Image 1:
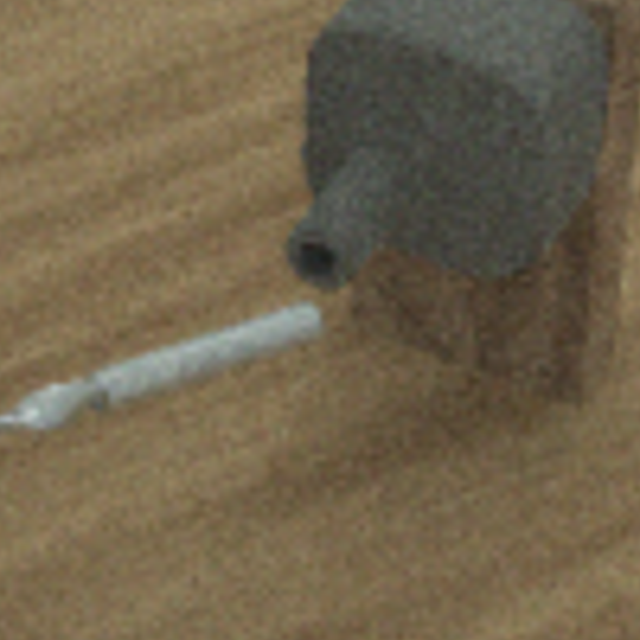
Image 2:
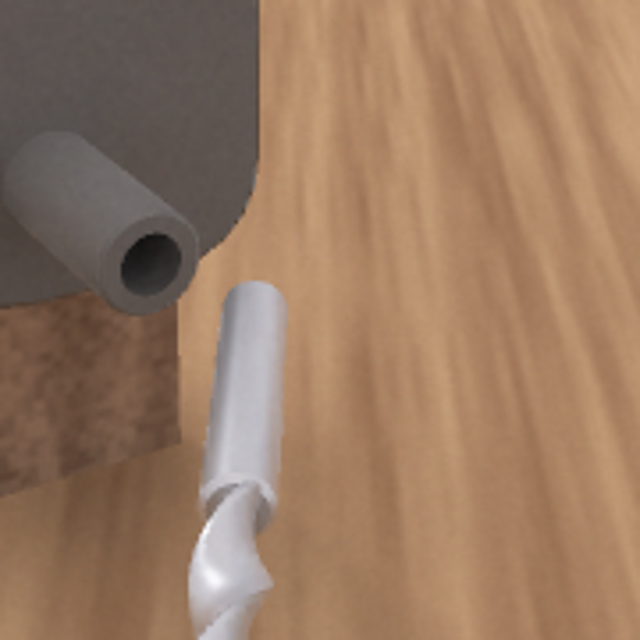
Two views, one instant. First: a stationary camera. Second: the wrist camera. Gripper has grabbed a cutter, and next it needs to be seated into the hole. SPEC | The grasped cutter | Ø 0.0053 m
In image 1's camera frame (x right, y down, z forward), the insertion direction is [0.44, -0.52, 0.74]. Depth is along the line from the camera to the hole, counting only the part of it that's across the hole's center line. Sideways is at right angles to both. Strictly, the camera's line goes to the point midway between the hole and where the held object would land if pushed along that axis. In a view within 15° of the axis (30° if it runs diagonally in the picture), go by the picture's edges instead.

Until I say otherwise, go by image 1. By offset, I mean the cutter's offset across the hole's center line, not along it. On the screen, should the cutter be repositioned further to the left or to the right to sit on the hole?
It should be repositioned further to the left.

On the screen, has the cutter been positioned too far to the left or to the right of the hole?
It has been positioned too far to the right.

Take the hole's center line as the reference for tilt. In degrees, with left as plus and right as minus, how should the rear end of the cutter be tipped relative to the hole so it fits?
-30°
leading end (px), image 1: [314, 320]
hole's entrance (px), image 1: [316, 260]
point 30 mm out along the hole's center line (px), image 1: [205, 400]
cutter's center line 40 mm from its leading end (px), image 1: [28, 416]
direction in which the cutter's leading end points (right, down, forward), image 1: [0.84, -0.25, 0.47]
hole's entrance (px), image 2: [151, 265]
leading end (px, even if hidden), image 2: [255, 308]
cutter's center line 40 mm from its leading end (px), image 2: [231, 586]
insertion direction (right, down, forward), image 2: [-0.51, -0.43, 0.75]
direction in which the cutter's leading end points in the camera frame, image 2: [0.03, -0.46, 0.89]
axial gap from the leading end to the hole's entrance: 9.5 mm
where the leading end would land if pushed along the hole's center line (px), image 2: [198, 262]
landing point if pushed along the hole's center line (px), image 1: [348, 277]

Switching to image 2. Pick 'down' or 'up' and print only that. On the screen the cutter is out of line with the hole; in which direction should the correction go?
down

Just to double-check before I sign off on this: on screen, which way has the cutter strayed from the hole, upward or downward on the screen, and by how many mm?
Upward, 2.7 mm
